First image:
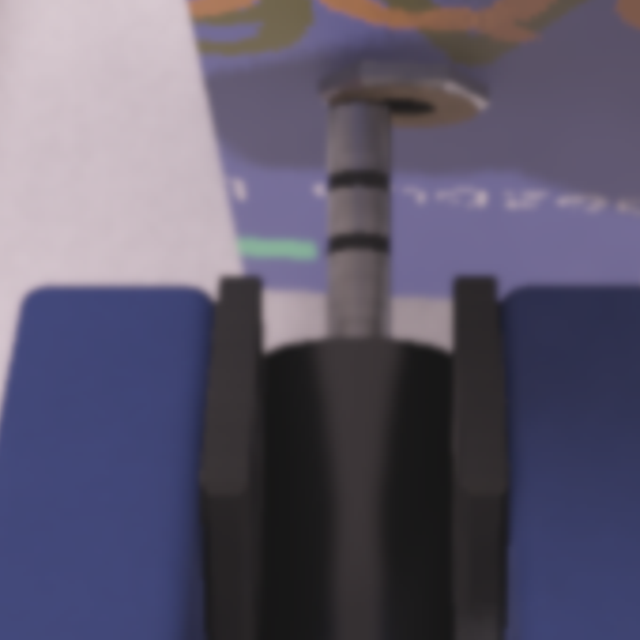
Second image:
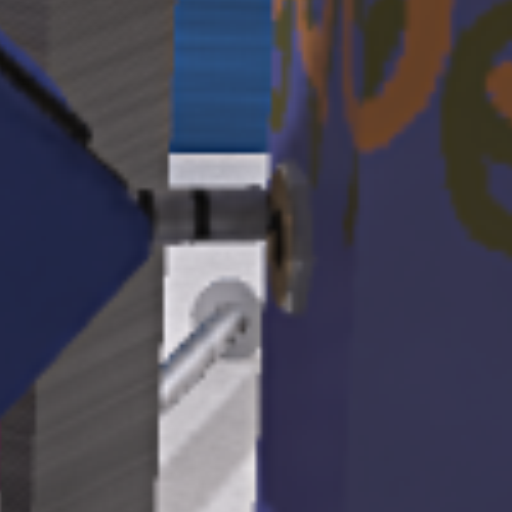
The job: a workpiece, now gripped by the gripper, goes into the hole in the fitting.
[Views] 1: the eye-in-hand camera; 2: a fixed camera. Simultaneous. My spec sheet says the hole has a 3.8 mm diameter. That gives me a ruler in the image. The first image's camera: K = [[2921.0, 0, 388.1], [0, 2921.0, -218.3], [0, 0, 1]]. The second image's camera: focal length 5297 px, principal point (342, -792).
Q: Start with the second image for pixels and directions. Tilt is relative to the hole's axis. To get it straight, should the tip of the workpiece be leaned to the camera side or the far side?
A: Lean it 3° to the camera side.
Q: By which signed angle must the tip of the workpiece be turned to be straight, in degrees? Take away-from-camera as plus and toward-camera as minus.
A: -3°
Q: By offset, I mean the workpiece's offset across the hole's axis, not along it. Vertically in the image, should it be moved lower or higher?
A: Lower
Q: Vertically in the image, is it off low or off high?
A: High
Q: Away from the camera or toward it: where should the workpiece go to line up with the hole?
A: Toward it
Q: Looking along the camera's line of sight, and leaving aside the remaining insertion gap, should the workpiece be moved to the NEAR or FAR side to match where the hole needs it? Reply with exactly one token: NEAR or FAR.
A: NEAR
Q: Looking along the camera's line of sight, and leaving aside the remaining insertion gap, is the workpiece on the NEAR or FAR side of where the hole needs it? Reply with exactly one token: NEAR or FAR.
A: FAR
